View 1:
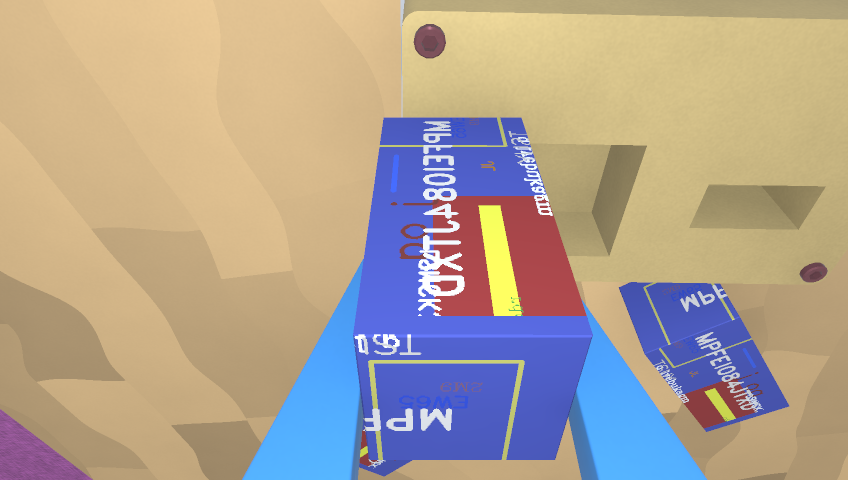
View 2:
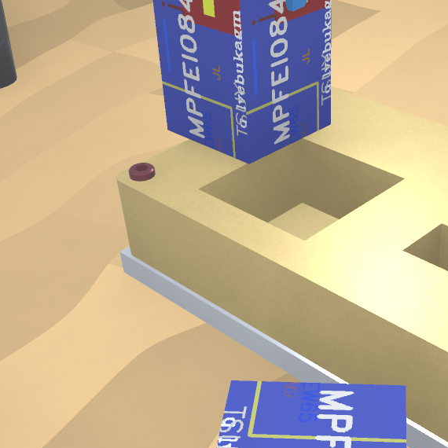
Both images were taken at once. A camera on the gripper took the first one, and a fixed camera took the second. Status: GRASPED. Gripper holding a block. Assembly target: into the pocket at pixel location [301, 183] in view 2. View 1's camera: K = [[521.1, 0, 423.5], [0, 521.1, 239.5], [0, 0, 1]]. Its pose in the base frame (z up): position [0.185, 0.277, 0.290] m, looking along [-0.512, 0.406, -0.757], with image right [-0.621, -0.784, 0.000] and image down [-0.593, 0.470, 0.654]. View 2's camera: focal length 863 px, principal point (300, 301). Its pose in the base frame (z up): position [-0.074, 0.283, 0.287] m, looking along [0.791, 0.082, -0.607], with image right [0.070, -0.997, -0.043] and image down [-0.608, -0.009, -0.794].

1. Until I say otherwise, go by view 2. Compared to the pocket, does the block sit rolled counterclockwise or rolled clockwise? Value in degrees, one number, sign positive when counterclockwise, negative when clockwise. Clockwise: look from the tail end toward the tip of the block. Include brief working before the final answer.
Across its tip, its midline runs from (206, 147) to (288, 110)
Matched to the pocket, that would run from (206, 146) to (289, 110)
So it's rolled about 1° counterclockwise
=> 1
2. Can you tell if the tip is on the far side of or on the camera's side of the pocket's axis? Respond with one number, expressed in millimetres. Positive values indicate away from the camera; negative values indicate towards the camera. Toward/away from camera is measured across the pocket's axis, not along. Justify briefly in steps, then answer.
View 2: tip at (249, 127), pocket at (301, 183)
View 1: tip at (450, 176), pocket at (557, 204)
Let g be the gap along the axis, d the offset away from view 2's camera, and s the offset to the right in view 2
s ≈ -11.8 mm
In view 2 it looks 14.9 mm out along the axis: 0.87 g + 0.49 d + 0.02 s = 14.9
In view 1 it looks -13.9 mm out along the axis: 0.63 g - 0.71 d - 0.3 s = -13.9
Solving: g = 2.4 mm, d = 26.7 mm
=> 26.7
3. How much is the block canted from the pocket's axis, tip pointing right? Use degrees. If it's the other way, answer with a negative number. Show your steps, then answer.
Tip at (249, 127)
30 mm back along its center line: (242, 10)
If it were straight, that would be at (239, 11)
The difference has a component of 3.5 px right
At about 4.23 px/mm, that's 3.5 / 4.23 = 0.8 mm
Its tail end leans asin(0.8 / 30) = 2° that way, so its tip points left
=> -2
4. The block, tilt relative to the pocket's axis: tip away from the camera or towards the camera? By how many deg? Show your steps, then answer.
If it were straight, the block would be seen about 64° from end-on
It's seen about 66° from end-on
Its tail end leans 66 - 64 = 2° away from the camera, so its tip points towards the camera
=> Towards, 2°
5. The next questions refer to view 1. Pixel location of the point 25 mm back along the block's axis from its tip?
(455, 243)
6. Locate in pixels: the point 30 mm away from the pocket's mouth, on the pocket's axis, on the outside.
(586, 292)
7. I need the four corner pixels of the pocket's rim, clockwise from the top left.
(496, 142), (647, 145), (609, 256), (482, 254)
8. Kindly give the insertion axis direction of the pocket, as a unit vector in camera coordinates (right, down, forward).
[0.00, -0.65, 0.76]
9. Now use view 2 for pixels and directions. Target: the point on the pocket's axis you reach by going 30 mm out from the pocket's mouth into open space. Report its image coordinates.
(295, 60)
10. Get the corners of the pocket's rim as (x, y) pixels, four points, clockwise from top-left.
(198, 189), (299, 136), (405, 178), (304, 240)
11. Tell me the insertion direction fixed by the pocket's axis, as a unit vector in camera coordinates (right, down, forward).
[0.04, 0.79, 0.61]
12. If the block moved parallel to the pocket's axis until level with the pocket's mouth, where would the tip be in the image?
(250, 136)
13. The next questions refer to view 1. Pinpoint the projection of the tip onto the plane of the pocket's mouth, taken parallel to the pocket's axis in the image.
(449, 170)
